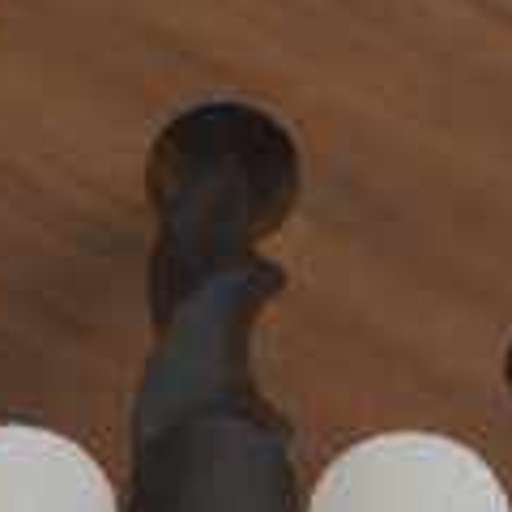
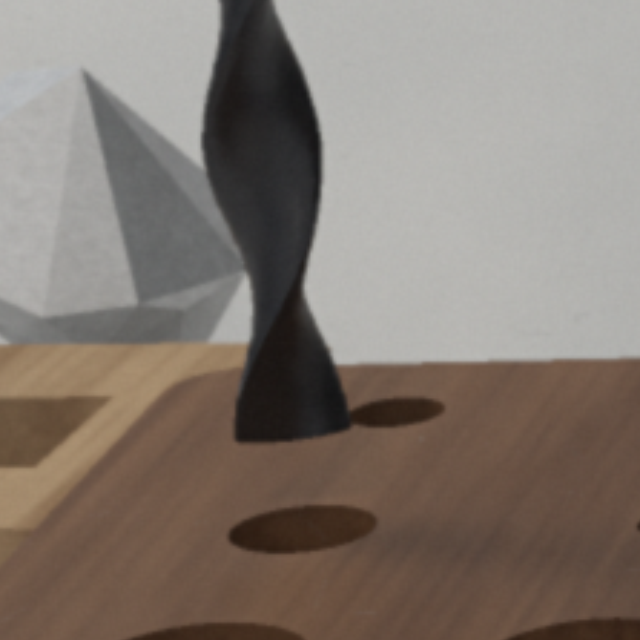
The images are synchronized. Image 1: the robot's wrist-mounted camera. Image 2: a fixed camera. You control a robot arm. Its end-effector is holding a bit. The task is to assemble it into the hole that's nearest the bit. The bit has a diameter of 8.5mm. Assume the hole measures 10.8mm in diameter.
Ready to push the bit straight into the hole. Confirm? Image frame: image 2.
Yes. It's lined up and straight, so push it straight in.
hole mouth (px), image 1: [223, 177]
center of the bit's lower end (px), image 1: [219, 213]
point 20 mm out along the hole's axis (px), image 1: [220, 285]
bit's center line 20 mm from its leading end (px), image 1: [216, 332]
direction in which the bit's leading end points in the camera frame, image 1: [0.01, -0.22, 0.98]
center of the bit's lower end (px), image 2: [293, 433]
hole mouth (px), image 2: [302, 528]
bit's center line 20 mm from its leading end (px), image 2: [263, 161]
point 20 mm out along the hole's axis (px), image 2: [273, 260]
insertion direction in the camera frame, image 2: [0.09, 0.96, 0.28]
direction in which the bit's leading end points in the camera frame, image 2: [0.09, 0.96, 0.28]
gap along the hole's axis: 7.2 mm
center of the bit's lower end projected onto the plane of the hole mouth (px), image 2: [303, 529]
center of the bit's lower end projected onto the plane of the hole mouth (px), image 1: [220, 177]
